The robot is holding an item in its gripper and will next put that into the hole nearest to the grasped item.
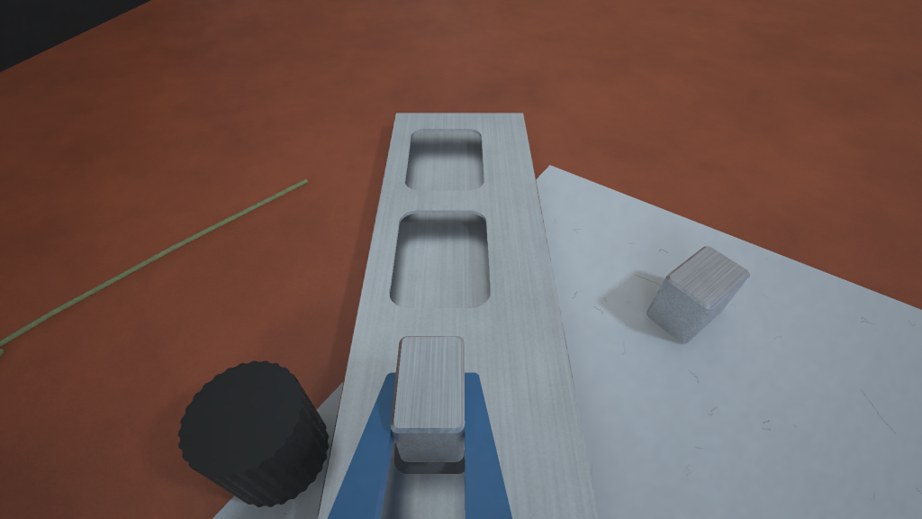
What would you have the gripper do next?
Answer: It's lined up and straight, so slide it straight in.
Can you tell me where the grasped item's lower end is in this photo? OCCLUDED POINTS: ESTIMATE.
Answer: (433, 415)
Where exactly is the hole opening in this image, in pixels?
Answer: (434, 418)
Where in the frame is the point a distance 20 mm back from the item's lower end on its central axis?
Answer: (430, 386)
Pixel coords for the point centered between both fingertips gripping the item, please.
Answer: (433, 377)
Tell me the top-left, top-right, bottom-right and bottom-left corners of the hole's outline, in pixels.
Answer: (402, 370), (471, 370), (472, 474), (392, 474)
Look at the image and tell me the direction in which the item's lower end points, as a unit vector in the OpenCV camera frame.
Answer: [0.00, 0.66, 0.75]
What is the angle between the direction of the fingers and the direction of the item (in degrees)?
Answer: 68.3 degrees
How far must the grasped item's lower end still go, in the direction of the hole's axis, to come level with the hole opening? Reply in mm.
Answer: 2 mm
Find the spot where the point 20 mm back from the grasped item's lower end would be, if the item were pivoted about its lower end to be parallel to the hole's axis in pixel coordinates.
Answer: (430, 386)
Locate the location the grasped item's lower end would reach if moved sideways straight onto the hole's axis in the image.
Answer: (434, 415)
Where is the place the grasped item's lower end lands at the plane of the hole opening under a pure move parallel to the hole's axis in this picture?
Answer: (434, 417)
